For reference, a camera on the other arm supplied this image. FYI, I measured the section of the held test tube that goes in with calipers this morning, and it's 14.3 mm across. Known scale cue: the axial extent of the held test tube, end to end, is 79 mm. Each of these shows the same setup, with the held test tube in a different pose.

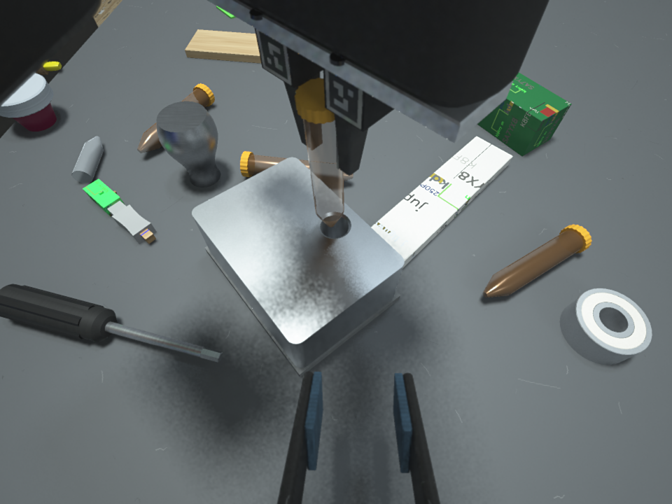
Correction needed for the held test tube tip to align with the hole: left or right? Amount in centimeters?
Right, 0.2 cm
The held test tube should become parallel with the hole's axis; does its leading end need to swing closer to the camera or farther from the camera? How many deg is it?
Closer, 3°
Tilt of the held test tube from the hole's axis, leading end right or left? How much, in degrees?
Right, 2°
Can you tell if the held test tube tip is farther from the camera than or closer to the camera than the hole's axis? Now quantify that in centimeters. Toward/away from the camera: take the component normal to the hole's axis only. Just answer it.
Closer, 0.2 cm
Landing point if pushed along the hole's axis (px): (330, 227)
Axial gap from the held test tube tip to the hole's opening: 0.3 cm

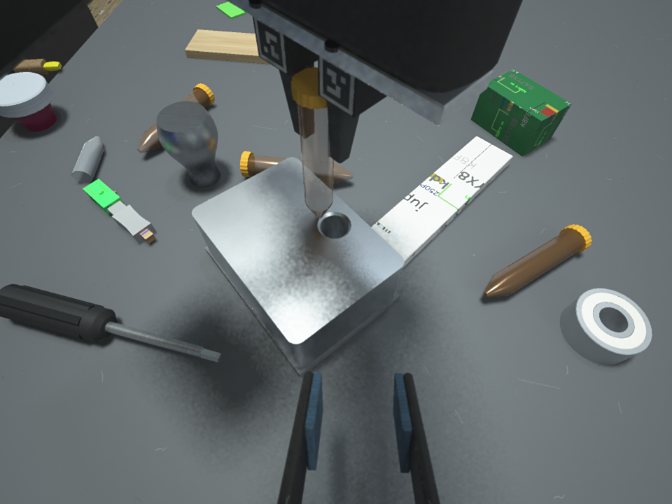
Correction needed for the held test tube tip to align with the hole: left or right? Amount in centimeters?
Right, 0.8 cm
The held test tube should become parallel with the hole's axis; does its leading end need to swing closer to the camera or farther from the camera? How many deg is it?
Closer, 1°
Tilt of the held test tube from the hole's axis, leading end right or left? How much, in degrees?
Left, 1°
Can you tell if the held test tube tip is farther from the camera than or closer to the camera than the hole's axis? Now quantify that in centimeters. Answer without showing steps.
Farther, 0.5 cm
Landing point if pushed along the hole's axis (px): (319, 217)
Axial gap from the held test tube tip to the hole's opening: 0.1 cm

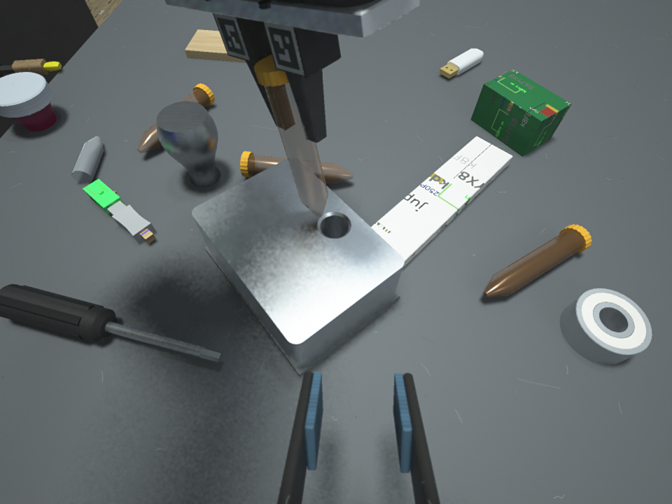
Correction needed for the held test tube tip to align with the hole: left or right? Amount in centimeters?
Right, 0.8 cm
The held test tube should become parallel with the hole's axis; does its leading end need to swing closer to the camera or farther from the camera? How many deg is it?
Farther, 9°
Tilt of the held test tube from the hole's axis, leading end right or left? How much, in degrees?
Right, 10°
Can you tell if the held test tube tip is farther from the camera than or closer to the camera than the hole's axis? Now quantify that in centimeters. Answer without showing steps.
Farther, 0.4 cm
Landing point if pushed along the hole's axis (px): (319, 219)
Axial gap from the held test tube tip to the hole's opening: 0.4 cm

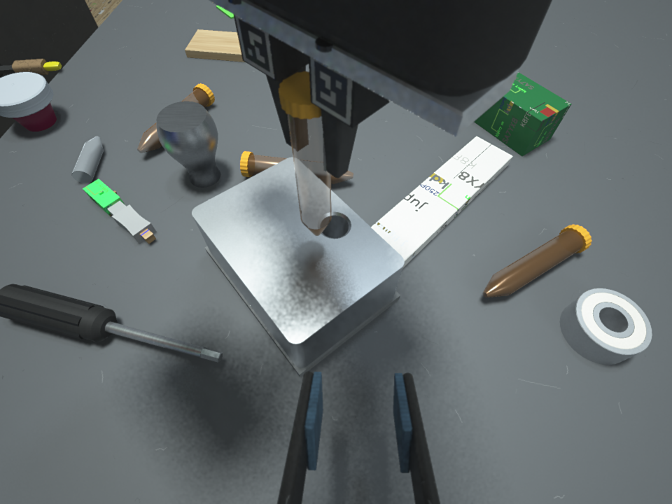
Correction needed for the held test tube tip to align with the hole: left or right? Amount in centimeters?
Right, 0.9 cm
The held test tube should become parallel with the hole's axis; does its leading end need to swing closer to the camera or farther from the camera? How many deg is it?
0°
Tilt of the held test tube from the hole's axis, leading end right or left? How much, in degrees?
0°
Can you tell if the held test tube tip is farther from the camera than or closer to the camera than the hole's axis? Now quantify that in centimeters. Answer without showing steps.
Closer, 1.2 cm
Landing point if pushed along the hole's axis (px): (317, 244)
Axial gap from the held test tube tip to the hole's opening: 1.0 cm

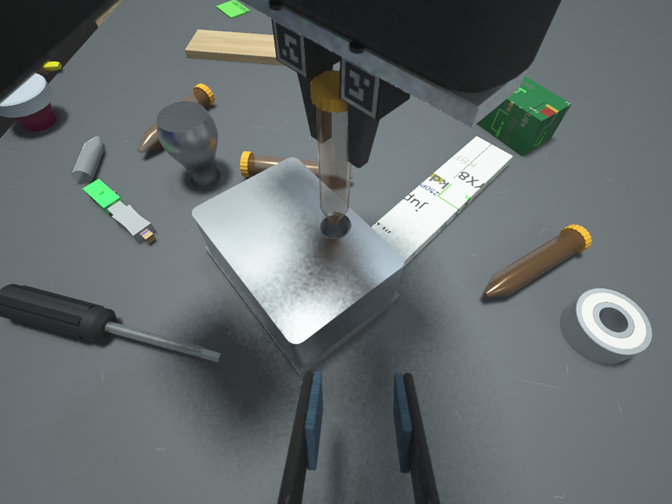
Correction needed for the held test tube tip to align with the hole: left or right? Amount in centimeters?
0.0 cm
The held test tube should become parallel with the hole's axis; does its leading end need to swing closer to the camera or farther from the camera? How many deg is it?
0°
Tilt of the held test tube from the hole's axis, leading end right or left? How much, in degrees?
0°
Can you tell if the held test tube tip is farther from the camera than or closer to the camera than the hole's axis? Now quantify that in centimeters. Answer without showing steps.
0.0 cm
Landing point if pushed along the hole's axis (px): (334, 225)
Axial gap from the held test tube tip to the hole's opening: 0.3 cm

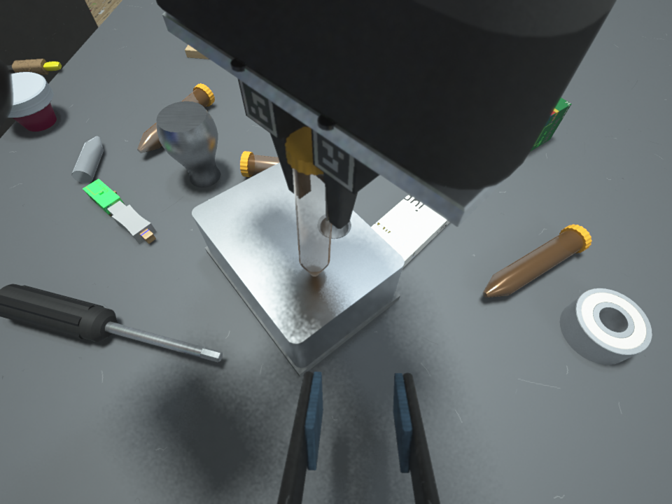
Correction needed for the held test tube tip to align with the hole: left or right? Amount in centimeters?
Right, 1.1 cm
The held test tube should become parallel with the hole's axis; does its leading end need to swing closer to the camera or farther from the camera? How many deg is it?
Farther, 1°
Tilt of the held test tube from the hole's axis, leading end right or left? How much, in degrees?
Left, 2°
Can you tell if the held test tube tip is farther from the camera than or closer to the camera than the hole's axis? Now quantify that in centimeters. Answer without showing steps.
Closer, 3.0 cm
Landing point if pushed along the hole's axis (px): (314, 273)
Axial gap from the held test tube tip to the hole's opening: 0.0 cm

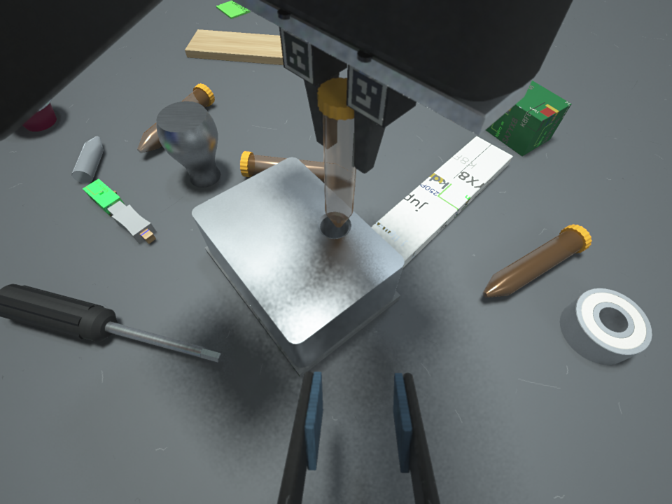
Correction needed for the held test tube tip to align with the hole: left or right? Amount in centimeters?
Left, 0.2 cm
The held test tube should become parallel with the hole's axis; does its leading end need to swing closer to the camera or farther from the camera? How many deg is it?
0°
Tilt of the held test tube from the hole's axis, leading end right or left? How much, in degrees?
0°
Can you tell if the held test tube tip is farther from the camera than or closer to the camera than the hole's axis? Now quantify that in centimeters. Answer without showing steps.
0.0 cm
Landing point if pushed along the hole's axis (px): (338, 225)
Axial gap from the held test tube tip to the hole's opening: 0.0 cm
